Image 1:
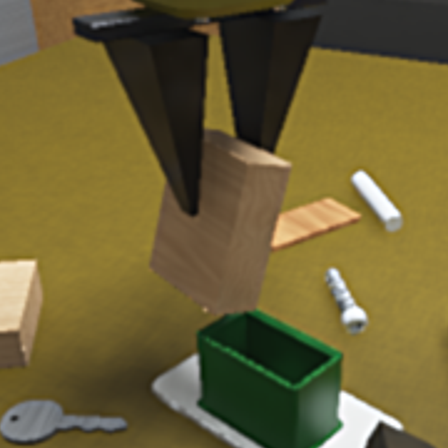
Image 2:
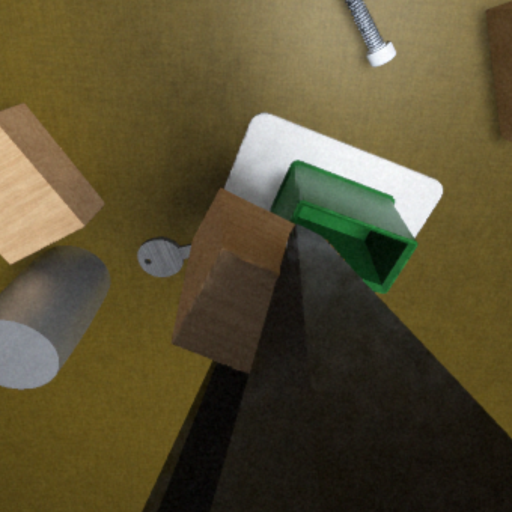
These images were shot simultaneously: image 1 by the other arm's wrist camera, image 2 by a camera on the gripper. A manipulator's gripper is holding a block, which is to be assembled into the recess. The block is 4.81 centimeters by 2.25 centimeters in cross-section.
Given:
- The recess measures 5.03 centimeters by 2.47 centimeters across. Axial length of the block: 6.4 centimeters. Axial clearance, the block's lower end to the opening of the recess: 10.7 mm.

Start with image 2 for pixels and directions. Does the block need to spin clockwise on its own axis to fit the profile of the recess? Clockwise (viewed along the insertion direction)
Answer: No

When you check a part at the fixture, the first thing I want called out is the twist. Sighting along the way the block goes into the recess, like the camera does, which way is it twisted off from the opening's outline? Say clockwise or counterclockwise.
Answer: clockwise

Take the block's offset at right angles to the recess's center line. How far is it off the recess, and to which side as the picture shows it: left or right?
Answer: 33.7 mm to the left

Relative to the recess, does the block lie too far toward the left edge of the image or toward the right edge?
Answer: It lies too far toward the left edge.

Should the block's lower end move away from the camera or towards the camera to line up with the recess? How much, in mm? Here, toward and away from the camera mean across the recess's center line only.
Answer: Away, 17.6 mm

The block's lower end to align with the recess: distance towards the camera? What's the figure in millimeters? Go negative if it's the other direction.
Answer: -17.6

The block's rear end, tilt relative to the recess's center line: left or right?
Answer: Right

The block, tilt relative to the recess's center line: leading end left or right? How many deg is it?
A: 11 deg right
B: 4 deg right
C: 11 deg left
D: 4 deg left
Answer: C

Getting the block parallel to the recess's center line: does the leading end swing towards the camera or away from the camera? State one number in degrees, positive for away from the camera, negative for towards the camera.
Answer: -14
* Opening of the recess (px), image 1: (268, 342)
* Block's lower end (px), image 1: (201, 289)
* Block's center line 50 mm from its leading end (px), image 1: (225, 178)
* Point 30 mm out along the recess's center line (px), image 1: (267, 280)
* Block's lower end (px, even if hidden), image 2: (261, 239)
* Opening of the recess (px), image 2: (345, 250)
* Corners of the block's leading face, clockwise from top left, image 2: (221, 188), (325, 240), (300, 287), (194, 238)
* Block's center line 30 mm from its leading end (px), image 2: (273, 272)
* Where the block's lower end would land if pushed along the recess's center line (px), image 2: (262, 224)
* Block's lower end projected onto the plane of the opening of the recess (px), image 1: (202, 309)
